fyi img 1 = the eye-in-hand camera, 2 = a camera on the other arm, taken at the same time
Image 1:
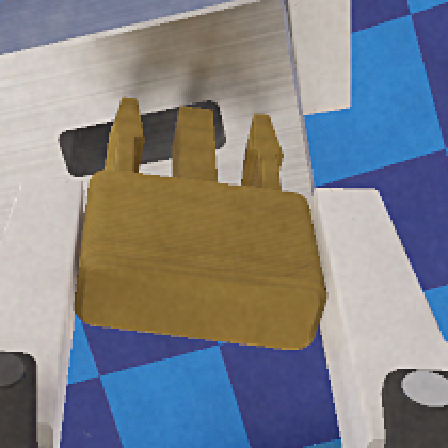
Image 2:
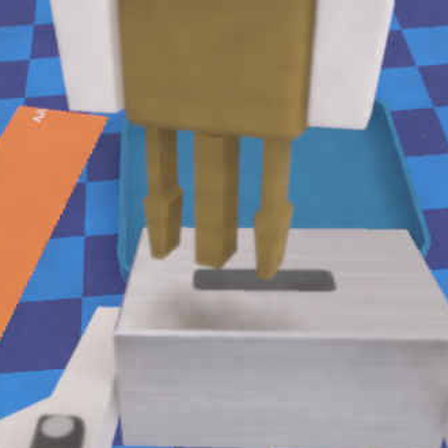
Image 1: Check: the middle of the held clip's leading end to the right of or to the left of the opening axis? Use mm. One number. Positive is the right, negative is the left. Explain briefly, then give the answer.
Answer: Leading end at (191, 128), opening at (141, 140)
Gap along the axis ≈ 5.1 mm
Pushed straight in, it lands at (191, 111)
Its miss has a component of 49.3 px to the right
Scale that way ≈ 6.78 px/mm
Offset = 49.3 / 6.78 = 7.3 mm
Answer: 7.3
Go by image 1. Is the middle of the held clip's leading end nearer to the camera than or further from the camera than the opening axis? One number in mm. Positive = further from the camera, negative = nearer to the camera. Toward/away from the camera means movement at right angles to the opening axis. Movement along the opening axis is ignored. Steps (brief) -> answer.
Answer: Image 1: leading end at (191, 128), opening at (141, 140)
Image 2: leading end at (216, 259), opening at (263, 279)
Let g be the gap along the axis, d the offset away from image 1's camera, and s the offset to the right in image 1
s ≈ 7.3 mm
In image 1 it looks -2.0 mm out along the axis: 0.48 g + 0.87 d - 0.04 s = -2.0
In image 2 it looks 3.0 mm out along the axis: 0.89 g + 0.45 d + 0.07 s = 3.0
Solving: g = 5.3 mm, d = -4.9 mm
Answer: -4.9
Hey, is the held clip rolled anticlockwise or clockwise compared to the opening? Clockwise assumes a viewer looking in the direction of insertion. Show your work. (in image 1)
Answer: Across its leading end, its midline runs from (118, 119) to (265, 137)
Matched to the opening, that would run from (120, 143) to (265, 112)
So it's rolled about 21° clockwise
Answer: clockwise
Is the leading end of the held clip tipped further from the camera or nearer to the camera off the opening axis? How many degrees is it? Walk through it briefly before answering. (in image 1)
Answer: Leading end at (191, 128)
30 mm back along its center line: (196, 249)
If it were straight, that would be at (195, 249)
The difference has a component of 0.4 px further from the camera
At about 6.89 px/mm, that's 0.4 / 6.89 = 0.1 mm
Its rear end leans asin(0.1 / 30) = 0° that way
Answer: 0°
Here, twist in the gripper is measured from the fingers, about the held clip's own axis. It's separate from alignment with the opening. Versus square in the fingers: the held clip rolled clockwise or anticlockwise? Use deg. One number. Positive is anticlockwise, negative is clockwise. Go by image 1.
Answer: -6
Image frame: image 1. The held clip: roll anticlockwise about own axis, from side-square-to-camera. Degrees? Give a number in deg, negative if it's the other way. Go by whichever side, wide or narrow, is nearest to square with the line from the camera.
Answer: -12
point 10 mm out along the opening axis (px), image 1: (139, 174)
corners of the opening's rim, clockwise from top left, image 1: (55, 132), (217, 98), (228, 147), (70, 179)
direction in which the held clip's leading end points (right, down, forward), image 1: [0.08, -0.60, 0.80]
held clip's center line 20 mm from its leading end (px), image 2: (217, 136)
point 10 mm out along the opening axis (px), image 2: (266, 225)
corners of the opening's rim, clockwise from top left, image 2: (193, 268), (331, 269), (337, 292), (191, 290)
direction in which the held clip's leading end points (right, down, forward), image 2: [0.02, 0.82, 0.57]
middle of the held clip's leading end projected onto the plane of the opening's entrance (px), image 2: (216, 287)
